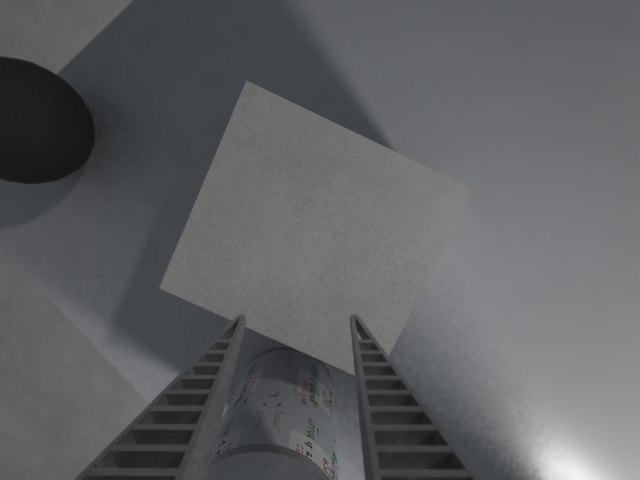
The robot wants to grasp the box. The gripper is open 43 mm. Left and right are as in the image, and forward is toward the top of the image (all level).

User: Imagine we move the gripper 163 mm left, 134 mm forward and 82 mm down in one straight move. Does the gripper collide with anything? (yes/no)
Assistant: yes
